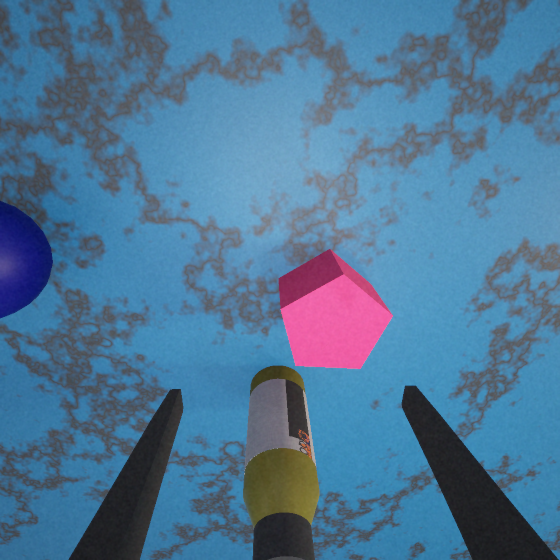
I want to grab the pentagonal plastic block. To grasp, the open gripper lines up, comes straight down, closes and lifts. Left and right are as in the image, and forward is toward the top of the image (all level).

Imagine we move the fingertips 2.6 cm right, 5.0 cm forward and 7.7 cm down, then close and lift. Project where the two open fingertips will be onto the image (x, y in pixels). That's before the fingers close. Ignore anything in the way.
(250, 229) and (410, 229)

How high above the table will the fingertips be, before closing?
1.8 cm

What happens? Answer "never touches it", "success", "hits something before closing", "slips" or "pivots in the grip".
never touches it

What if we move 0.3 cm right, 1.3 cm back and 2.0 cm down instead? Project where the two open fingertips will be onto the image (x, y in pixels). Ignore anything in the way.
(202, 389) and (390, 386)

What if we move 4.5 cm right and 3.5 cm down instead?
(287, 346) and (463, 344)

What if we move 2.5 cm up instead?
(165, 450) and (429, 444)

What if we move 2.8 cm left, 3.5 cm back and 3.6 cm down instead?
(152, 402) and (319, 400)
